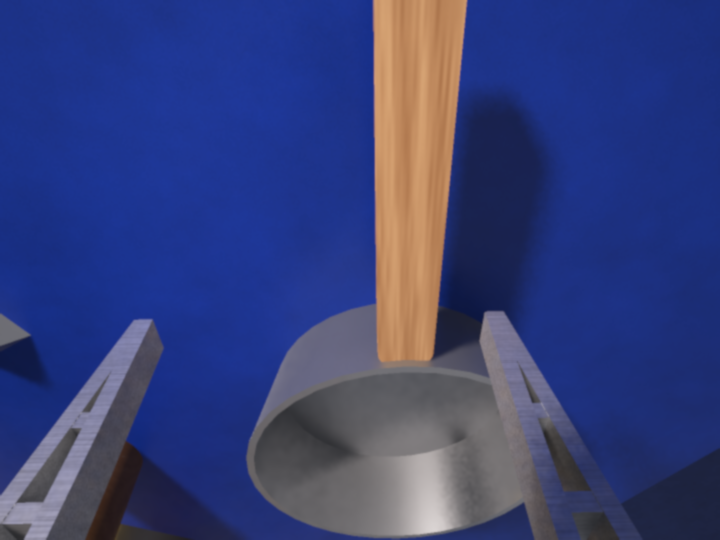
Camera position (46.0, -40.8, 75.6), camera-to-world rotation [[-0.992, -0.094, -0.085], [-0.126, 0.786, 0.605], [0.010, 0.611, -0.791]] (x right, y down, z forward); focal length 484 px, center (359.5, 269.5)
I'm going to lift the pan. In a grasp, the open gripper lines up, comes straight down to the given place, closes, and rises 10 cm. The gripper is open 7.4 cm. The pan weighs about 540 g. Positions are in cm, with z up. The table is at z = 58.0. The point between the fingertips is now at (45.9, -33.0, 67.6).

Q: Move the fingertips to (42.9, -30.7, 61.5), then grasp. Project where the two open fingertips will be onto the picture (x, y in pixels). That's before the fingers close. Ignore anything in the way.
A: (304, 263) and (509, 259)

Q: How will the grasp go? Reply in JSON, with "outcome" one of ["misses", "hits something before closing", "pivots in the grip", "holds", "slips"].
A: {"outcome": "pivots in the grip"}
